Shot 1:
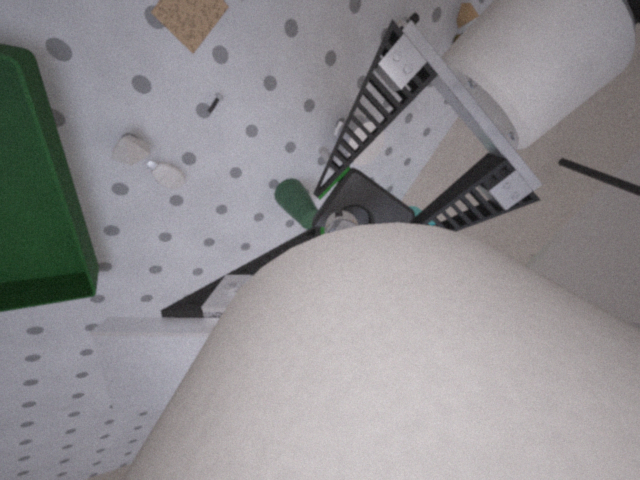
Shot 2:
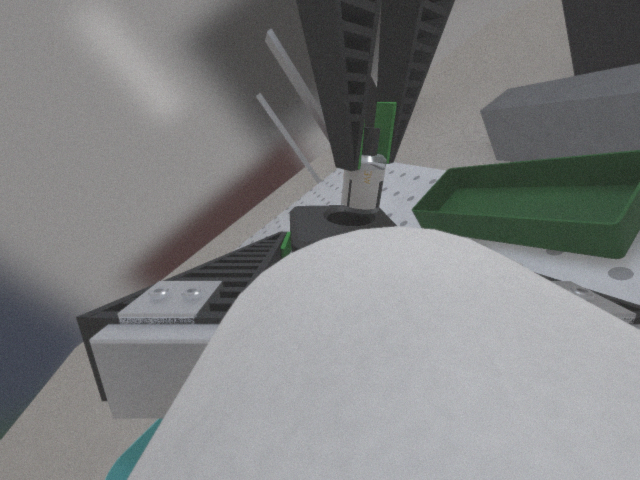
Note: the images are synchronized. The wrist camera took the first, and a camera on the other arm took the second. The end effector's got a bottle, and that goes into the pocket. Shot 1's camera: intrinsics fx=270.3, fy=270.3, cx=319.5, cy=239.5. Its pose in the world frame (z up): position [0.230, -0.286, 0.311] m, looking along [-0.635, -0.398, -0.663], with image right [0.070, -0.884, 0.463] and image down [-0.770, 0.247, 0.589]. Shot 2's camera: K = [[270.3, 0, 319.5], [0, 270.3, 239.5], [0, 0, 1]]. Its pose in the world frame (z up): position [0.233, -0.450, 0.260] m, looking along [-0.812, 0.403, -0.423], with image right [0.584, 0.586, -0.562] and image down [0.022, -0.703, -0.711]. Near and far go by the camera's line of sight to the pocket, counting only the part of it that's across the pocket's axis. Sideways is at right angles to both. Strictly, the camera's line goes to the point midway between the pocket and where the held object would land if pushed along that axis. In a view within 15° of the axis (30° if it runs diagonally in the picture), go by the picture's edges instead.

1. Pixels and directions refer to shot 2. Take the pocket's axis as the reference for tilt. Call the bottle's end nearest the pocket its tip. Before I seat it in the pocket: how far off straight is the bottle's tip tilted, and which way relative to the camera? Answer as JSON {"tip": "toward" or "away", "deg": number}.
{"tip": "toward", "deg": 2}
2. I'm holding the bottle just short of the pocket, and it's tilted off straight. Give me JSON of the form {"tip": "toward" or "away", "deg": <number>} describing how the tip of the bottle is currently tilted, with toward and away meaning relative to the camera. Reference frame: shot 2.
{"tip": "toward", "deg": 2}
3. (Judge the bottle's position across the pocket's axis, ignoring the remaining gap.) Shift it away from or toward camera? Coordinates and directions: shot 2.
Toward
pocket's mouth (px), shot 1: (353, 225)
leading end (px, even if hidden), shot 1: (341, 225)
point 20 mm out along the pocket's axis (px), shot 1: (357, 234)
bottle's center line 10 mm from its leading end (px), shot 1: (341, 229)
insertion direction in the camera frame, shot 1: [0.00, -0.31, 0.95]
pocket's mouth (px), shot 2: (348, 215)
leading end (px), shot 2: (359, 211)
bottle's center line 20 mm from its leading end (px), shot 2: (364, 173)
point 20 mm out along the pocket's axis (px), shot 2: (351, 176)
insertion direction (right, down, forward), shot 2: [-0.02, 0.89, 0.45]
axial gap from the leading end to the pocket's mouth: 0.6 mm
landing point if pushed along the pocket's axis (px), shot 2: (359, 212)
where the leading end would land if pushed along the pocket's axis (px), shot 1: (341, 225)
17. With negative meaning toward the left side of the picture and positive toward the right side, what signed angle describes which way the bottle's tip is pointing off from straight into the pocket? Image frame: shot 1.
+3°
